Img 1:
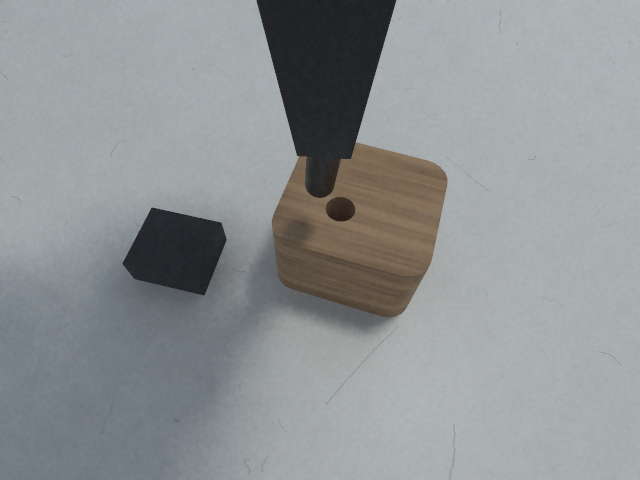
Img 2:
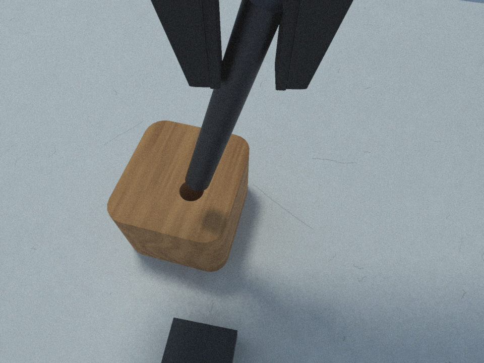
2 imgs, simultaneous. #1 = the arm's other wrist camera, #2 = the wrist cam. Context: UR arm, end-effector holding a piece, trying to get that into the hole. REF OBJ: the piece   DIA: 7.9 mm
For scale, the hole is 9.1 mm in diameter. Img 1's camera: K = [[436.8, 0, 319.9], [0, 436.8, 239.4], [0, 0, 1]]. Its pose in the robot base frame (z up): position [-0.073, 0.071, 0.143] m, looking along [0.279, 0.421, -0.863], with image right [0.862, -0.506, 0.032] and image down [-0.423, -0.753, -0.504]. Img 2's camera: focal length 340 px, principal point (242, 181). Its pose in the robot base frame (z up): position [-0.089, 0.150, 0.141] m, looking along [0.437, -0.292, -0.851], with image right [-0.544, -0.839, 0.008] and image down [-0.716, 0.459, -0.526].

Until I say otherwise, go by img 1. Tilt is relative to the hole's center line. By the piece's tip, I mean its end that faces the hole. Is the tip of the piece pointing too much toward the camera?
No
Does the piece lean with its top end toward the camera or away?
toward
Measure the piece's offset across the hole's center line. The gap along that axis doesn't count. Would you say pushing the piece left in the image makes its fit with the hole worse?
Yes
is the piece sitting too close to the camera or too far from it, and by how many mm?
too close to the camera, 4.7 mm
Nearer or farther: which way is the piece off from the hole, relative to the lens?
Nearer
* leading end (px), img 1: (319, 183)
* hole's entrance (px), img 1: (340, 209)
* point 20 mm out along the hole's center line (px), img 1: (345, 166)
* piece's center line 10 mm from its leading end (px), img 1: (321, 169)
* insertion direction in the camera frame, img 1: [-0.03, 0.50, 0.86]
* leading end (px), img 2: (197, 180)
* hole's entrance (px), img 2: (191, 190)
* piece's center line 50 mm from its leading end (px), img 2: (248, 45)
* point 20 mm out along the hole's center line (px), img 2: (184, 158)
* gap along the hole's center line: 17.8 mm
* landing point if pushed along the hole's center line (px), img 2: (202, 206)
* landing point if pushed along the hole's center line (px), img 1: (317, 220)
